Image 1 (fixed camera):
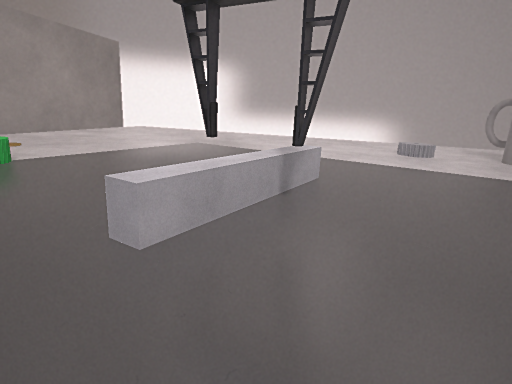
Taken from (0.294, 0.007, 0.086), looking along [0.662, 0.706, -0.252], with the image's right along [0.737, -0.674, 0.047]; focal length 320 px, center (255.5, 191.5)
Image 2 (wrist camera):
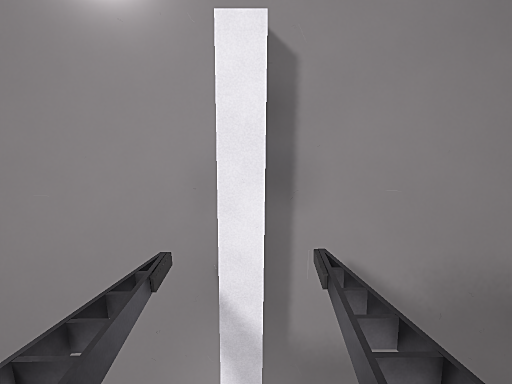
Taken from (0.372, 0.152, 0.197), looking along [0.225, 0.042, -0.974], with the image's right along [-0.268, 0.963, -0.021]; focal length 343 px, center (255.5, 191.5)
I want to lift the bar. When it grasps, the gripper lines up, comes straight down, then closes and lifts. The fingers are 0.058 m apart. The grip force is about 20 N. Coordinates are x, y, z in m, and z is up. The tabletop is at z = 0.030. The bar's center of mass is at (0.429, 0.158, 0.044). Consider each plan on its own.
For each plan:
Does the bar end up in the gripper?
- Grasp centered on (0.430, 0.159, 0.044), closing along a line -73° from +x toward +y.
Yes.
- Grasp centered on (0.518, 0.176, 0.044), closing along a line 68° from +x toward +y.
No.
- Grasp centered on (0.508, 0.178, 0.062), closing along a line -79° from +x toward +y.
No.
